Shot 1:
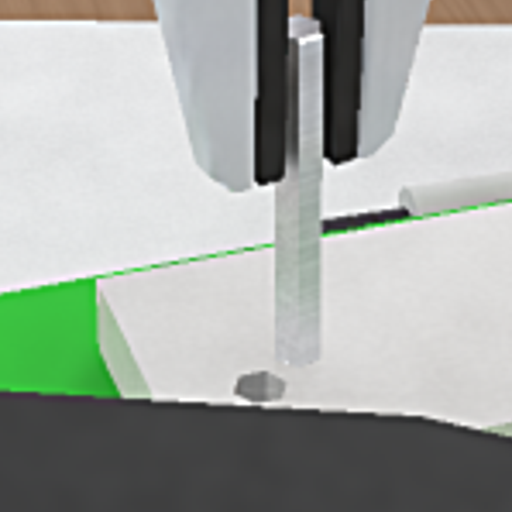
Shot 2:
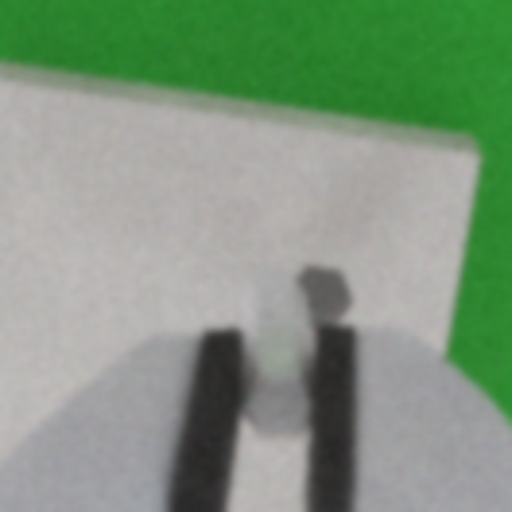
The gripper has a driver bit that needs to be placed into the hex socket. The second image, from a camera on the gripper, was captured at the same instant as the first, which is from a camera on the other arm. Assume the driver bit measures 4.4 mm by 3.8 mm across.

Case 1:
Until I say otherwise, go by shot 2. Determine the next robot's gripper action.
Twist the driver bit 11° clockwise, as seen from its tail end. Move the driver bit 3 mm right and 1 mm down in the image. Then guide it straight in.

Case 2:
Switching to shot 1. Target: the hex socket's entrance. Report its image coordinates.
x=260, y=387

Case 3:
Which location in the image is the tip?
x=298, y=354

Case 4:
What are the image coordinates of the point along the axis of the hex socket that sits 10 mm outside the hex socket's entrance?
x=260, y=290

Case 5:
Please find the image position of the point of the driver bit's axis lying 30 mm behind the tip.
x=298, y=40

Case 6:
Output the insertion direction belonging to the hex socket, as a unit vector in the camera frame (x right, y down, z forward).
[-0.01, 0.82, 0.57]

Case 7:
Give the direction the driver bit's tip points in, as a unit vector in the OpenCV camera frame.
[0.01, 0.81, 0.58]

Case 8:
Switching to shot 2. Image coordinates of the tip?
x=272, y=295

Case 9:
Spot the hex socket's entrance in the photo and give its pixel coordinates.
x=319, y=297

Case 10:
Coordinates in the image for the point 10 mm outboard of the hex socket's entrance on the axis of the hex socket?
x=320, y=331

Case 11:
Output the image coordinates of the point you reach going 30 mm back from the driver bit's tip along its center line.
x=279, y=403

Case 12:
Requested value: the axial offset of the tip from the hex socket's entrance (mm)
3 mm

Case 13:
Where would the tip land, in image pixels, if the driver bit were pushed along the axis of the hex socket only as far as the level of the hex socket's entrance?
x=272, y=285

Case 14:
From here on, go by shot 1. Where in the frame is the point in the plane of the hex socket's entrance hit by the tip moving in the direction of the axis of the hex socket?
x=297, y=382
